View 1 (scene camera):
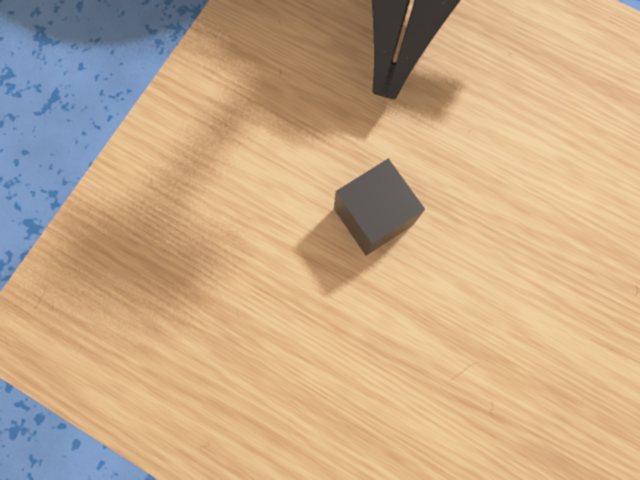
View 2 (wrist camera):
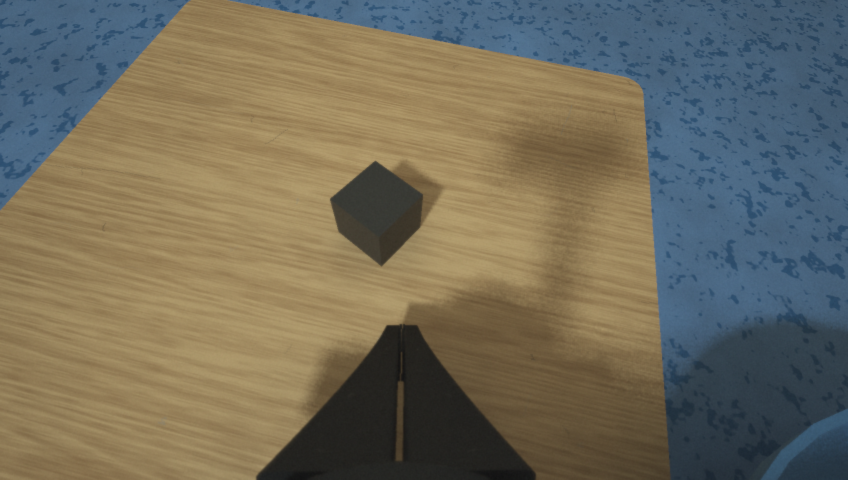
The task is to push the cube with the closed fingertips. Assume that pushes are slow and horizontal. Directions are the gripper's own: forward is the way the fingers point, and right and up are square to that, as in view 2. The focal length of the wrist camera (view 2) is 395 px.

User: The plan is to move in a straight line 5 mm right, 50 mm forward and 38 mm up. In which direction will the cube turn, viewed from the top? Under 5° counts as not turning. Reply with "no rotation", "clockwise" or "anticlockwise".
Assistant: anticlockwise
